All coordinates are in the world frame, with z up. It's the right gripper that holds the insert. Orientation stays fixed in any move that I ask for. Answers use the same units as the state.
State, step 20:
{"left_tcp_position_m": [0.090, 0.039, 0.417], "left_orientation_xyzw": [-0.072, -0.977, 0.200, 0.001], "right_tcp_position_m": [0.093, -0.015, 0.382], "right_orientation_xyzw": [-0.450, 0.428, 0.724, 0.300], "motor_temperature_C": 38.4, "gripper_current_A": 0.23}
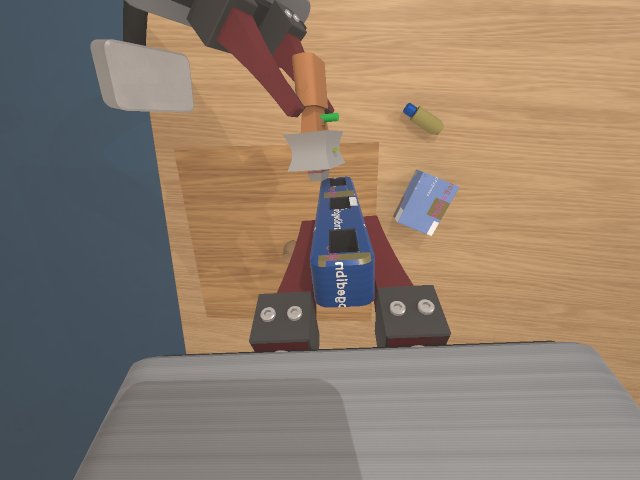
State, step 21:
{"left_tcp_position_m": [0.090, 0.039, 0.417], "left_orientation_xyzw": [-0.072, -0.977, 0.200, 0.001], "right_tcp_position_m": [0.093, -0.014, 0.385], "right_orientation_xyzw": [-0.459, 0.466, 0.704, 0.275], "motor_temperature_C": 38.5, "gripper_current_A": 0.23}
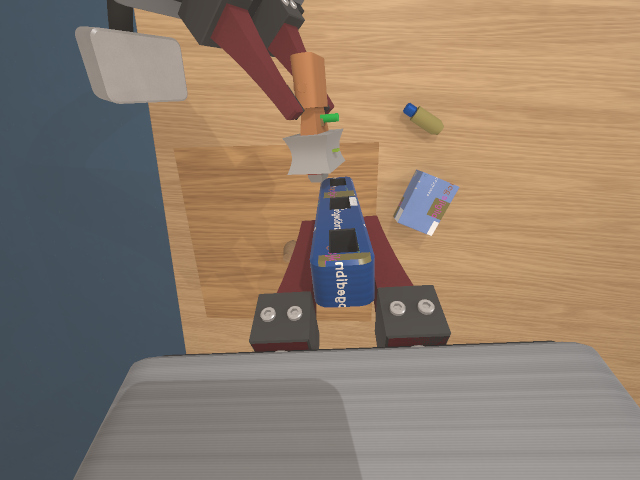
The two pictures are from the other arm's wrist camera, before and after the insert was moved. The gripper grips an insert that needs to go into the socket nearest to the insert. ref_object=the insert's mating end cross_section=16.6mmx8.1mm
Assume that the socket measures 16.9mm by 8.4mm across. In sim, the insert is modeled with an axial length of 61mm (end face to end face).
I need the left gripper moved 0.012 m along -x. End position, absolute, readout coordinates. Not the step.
[0.078, 0.039, 0.417]
